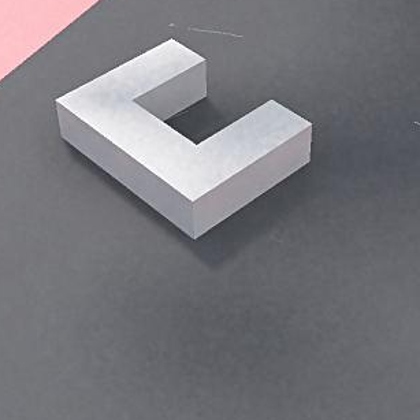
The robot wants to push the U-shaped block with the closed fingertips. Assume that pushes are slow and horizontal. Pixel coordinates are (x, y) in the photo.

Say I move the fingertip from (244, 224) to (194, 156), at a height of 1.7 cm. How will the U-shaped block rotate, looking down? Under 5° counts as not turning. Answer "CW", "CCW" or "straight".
straight
